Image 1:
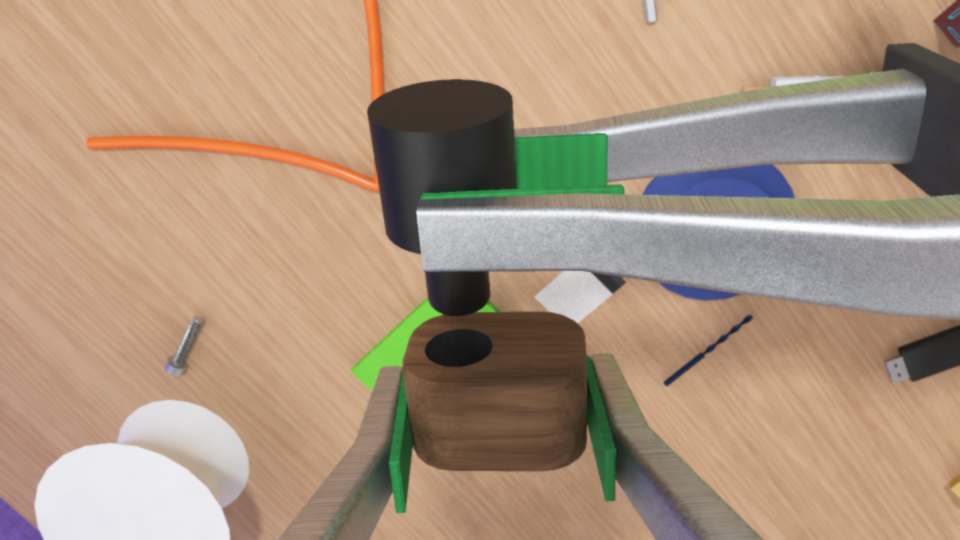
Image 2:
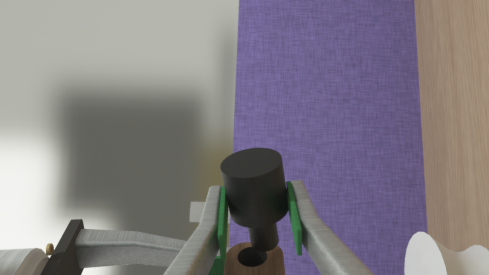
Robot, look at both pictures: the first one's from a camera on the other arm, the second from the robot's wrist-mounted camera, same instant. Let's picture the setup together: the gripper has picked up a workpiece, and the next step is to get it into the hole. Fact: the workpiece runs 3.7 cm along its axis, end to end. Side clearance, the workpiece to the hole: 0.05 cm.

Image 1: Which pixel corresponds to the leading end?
[459, 298]
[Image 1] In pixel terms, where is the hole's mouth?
[458, 347]
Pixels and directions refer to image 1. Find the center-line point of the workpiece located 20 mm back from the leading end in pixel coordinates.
[449, 200]
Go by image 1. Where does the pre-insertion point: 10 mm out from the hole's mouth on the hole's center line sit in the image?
[454, 298]
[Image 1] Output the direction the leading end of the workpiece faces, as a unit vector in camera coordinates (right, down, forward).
[0.07, 0.84, 0.53]
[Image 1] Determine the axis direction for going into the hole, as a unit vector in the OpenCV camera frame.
[0.07, 0.89, 0.46]
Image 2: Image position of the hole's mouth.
[252, 256]
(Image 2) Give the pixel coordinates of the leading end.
[265, 242]
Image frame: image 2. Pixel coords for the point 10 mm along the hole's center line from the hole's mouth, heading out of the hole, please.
[250, 236]
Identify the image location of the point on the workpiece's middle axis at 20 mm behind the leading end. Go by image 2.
[257, 200]
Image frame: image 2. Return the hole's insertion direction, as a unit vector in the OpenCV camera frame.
[0.08, 0.91, 0.40]
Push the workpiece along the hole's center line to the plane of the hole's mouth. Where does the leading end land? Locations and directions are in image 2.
[266, 256]
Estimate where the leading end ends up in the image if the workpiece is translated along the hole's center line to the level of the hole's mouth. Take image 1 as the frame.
[462, 330]
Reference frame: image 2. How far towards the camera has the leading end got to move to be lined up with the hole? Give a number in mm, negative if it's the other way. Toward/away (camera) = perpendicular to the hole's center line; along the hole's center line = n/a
-0.3
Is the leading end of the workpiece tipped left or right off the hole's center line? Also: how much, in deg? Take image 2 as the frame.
5 deg right
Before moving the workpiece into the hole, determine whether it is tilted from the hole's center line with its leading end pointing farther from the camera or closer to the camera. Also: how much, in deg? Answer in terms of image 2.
0 deg
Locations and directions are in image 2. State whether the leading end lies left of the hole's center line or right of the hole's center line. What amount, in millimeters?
5.6 mm right
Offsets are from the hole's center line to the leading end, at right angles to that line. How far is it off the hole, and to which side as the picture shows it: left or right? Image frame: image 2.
5.6 mm to the right
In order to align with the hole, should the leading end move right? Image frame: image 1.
No
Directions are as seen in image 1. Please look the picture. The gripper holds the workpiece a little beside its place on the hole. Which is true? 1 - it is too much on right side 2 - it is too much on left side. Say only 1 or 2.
1
